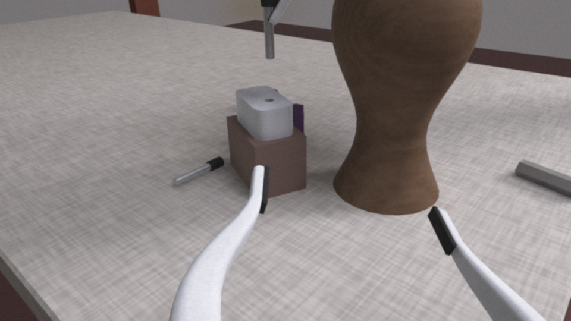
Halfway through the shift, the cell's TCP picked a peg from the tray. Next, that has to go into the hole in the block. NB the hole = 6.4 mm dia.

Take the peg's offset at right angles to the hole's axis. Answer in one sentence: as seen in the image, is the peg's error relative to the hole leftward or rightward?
Its error is rightward.
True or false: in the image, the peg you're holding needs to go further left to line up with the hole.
True
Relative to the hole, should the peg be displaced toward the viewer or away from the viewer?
Away from the viewer
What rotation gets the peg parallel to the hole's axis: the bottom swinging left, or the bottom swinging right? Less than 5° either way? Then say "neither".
neither
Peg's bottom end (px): (270, 58)
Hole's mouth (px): (269, 100)
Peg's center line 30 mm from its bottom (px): (267, 6)
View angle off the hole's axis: 71°
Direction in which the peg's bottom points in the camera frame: [0.03, 0.88, 0.47]
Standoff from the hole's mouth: 28.3 mm
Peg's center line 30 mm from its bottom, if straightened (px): (268, 6)
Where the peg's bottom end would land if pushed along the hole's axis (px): (271, 102)
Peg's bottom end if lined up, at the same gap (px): (267, 56)
